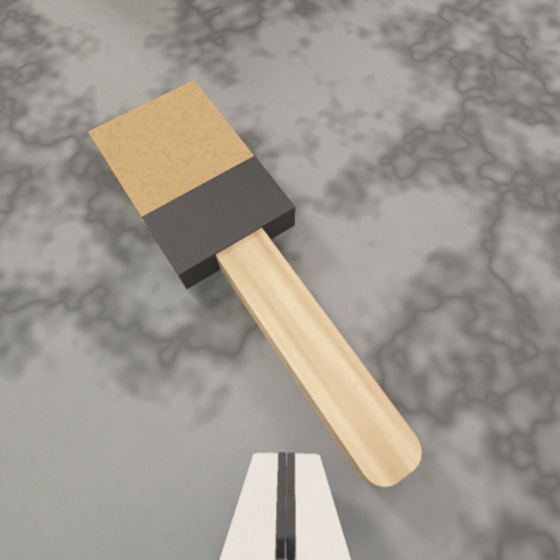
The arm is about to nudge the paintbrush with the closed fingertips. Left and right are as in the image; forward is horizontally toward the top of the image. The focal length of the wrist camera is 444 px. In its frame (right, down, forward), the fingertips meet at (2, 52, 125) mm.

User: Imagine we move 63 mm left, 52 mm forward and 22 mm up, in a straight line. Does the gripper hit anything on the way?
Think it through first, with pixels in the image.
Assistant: Path of the gripper's tip: (286, 462) to (63, 262)
Height above the table: 8 mm to 30 mm
Nothing is in the way.
Answer: No

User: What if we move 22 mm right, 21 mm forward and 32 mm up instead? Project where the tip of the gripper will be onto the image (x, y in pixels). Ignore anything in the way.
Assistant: (380, 363)

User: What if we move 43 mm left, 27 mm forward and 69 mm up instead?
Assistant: (21, 285)
